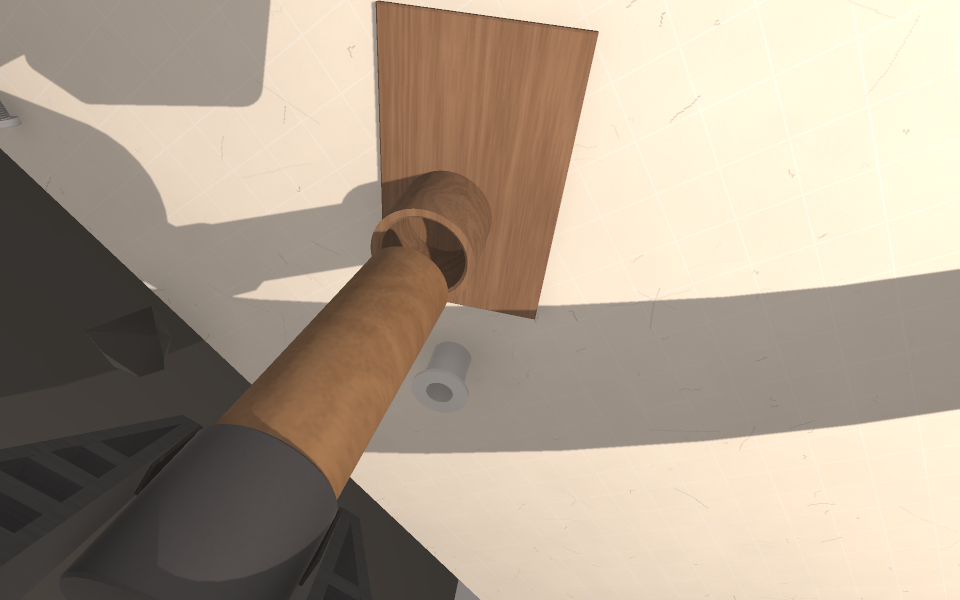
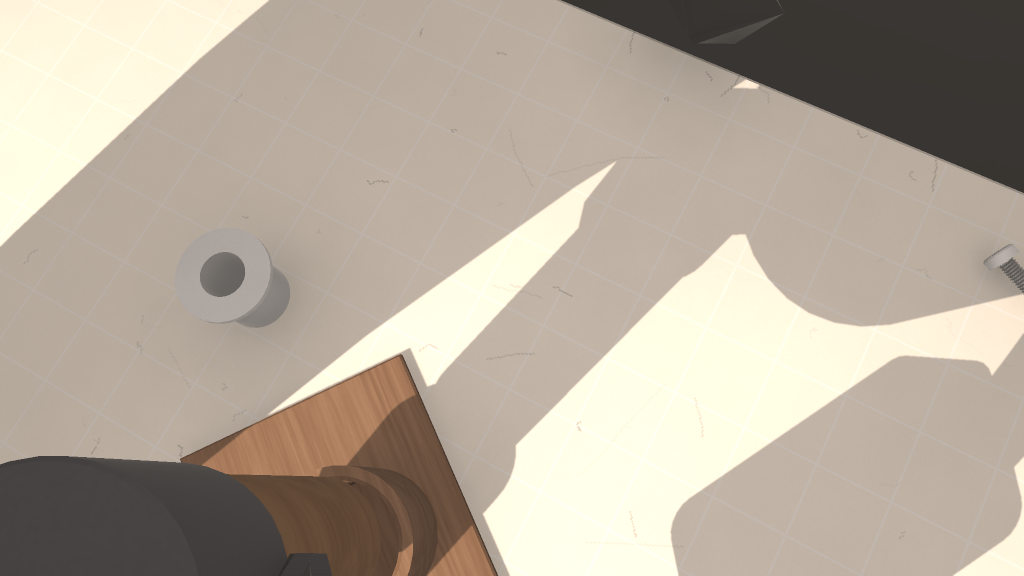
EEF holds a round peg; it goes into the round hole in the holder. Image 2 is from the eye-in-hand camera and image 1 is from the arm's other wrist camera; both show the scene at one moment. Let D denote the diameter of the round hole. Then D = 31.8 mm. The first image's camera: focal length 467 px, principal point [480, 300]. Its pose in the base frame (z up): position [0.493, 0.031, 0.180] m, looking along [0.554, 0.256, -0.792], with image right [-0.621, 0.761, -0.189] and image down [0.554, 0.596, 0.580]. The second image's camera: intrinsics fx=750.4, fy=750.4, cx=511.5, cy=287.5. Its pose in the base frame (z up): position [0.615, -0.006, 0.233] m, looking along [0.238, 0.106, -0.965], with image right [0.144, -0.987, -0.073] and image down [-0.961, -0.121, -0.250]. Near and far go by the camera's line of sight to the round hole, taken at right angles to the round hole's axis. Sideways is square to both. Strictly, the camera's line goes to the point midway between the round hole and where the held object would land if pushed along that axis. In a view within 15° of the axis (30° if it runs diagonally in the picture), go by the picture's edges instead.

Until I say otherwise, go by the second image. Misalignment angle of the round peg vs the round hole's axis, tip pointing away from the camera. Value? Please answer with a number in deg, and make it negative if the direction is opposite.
+4

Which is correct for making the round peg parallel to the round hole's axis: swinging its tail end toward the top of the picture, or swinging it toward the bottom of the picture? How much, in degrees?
up, 1°

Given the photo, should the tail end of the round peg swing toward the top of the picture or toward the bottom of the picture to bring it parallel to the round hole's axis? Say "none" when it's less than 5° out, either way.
none

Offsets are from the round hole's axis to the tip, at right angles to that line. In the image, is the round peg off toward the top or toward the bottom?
Top

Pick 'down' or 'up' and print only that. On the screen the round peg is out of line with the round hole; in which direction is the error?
up
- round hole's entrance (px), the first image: [422, 258]
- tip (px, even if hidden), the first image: [408, 283]
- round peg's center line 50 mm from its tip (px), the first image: [335, 382]
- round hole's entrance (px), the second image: [335, 546]
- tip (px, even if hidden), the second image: [317, 543]
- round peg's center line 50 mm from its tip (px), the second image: [241, 567]
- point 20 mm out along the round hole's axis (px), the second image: [308, 553]
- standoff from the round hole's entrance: 13.9 mm
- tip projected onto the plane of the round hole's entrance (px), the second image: [335, 538]
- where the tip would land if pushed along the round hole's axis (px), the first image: [420, 262]
